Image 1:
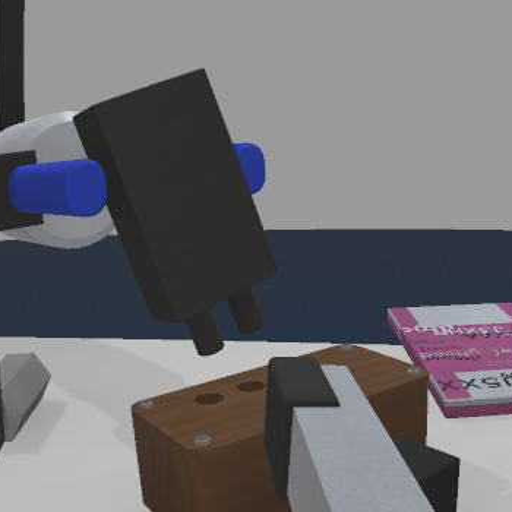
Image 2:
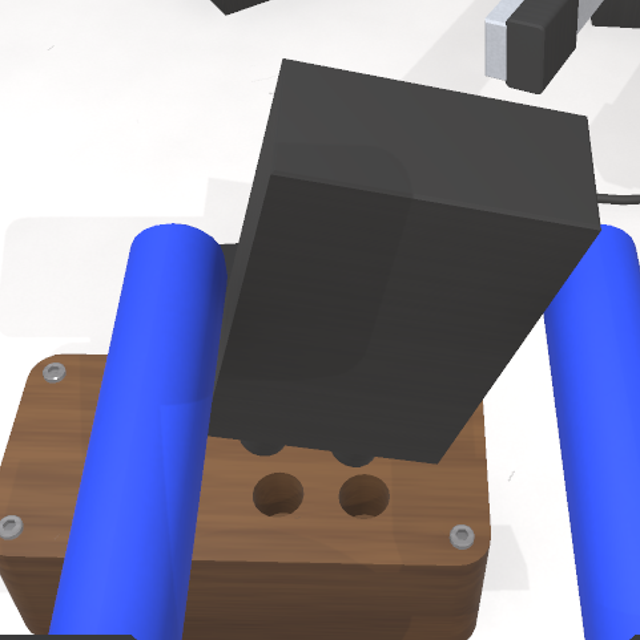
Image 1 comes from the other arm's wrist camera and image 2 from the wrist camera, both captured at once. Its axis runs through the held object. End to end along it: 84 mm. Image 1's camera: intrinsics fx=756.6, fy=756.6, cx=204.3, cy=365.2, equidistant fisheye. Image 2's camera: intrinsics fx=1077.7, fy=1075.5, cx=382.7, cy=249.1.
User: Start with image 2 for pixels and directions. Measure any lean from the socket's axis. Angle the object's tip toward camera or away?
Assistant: toward
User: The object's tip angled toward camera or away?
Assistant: away
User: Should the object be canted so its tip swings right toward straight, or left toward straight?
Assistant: Right
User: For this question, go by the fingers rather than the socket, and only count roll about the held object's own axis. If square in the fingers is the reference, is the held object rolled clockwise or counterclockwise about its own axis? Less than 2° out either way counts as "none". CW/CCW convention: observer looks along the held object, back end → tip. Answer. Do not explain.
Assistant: none
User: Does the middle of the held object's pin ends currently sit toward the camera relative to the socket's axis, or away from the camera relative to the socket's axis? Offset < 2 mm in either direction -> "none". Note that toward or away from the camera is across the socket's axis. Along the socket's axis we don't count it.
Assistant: none
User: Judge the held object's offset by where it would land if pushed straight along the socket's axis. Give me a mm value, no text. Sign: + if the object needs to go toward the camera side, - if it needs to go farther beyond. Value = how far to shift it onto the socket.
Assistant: 0.7
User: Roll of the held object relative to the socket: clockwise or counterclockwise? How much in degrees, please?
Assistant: 1° counterclockwise
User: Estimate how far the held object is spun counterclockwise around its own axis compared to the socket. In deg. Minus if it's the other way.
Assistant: +1
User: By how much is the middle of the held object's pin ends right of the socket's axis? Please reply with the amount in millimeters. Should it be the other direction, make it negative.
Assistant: -1.8
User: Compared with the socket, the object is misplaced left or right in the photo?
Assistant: Left
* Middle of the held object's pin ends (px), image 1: (232,339)
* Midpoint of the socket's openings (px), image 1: (230,392)
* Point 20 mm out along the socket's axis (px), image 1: (226,334)
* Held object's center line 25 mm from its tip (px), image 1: (205,267)
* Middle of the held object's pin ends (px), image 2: (308,439)
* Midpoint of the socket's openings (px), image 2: (321,495)
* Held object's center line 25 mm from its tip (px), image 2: (337,374)
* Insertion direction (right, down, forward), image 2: [-0.01, 0.69, 0.72]
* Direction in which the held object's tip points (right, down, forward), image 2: [-0.24, 0.56, 0.79]
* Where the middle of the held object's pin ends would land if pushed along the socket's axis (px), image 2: (311,492)
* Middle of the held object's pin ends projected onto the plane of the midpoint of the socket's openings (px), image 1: (236,391)
